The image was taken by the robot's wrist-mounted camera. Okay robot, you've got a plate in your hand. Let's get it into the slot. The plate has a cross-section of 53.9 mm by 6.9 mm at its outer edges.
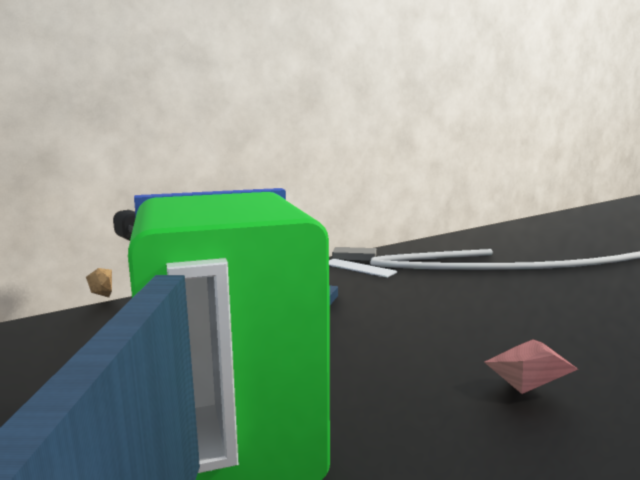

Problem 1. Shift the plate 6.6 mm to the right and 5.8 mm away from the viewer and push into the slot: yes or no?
No. Swing the plate's tail end 18° to the right, pivoting on its leading end. Then make that move, and push it straight in.
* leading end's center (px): [179, 375]
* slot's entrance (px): [205, 373]
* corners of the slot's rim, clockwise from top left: [182, 280], [214, 277], [225, 457], [196, 462]
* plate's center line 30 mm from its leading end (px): [135, 455]
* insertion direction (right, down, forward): [-0.30, -0.22, 0.93]
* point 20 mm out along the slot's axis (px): [212, 413]
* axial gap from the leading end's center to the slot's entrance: 9.4 mm
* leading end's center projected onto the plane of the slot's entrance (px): [178, 359]
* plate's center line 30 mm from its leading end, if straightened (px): [184, 448]
